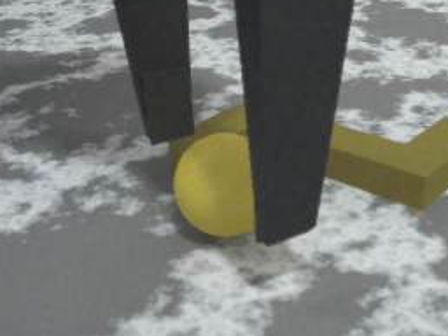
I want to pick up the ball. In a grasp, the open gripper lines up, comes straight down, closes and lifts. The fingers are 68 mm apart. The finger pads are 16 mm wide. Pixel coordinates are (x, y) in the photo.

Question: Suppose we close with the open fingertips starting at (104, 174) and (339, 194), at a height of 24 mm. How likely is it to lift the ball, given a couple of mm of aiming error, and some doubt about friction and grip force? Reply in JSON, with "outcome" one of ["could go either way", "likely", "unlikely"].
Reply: {"outcome": "unlikely"}
